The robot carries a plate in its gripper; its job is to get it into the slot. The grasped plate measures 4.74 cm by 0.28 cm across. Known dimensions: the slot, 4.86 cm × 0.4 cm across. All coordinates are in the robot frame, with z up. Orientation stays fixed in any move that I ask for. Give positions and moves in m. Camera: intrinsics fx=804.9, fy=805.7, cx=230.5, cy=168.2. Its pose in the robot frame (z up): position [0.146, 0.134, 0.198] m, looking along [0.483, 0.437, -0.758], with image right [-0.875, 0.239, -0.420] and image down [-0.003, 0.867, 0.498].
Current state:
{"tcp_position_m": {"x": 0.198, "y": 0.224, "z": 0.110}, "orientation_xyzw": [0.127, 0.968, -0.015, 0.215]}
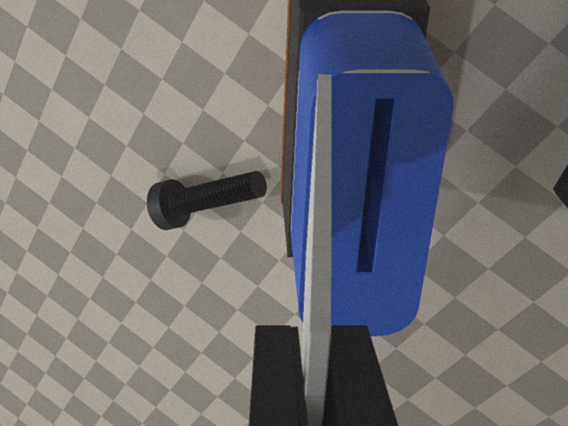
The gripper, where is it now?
{"x": 0.198, "y": 0.224, "z": 0.110}
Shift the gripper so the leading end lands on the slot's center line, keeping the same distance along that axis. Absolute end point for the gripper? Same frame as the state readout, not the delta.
{"x": 0.188, "y": 0.235, "z": 0.104}
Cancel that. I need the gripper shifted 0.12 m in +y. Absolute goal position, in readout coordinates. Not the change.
{"x": 0.198, "y": 0.344, "z": 0.110}
